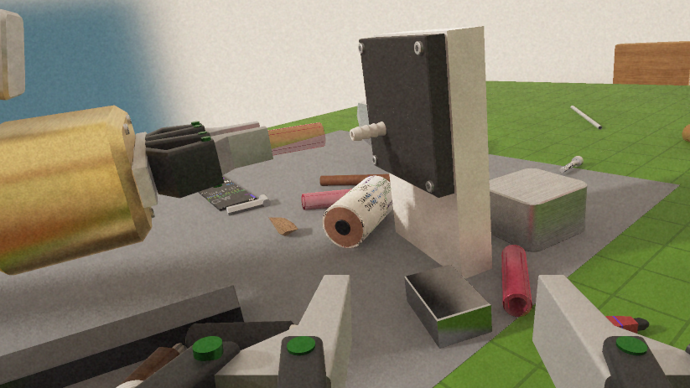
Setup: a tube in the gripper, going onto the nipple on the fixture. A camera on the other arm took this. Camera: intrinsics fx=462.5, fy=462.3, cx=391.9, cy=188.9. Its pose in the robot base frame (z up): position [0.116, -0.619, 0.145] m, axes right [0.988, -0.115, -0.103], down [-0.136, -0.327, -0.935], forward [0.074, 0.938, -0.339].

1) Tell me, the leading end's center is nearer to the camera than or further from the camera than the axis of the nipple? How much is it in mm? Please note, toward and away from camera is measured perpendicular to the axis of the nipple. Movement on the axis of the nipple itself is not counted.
Nearer, 0.9 mm
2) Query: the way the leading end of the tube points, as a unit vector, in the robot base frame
[0.95, 0.32, -0.03]
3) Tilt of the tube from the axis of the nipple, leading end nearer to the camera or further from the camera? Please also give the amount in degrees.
Nearer, 1 degree
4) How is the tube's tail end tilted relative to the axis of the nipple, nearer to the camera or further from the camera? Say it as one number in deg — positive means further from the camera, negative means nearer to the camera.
1
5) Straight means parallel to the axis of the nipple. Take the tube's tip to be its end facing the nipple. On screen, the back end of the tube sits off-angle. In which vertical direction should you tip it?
Down
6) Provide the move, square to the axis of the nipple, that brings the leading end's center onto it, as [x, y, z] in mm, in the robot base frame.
[0.0, -0.1, -4.2]
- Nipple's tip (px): (352, 135)
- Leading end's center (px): (321, 134)
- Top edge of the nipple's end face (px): (350, 129)
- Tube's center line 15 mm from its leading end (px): (296, 138)
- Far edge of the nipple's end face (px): (350, 135)
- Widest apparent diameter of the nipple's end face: 11 px
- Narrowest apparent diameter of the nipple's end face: 4 px
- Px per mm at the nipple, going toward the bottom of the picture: 1.7
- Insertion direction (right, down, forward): [0.88, -0.24, 0.40]
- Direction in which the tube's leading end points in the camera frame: [0.90, -0.21, 0.38]
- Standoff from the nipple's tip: 18.7 mm
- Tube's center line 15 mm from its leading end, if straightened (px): (297, 139)
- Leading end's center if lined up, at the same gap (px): (323, 141)
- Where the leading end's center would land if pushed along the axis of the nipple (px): (351, 128)
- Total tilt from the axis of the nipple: 2 degrees
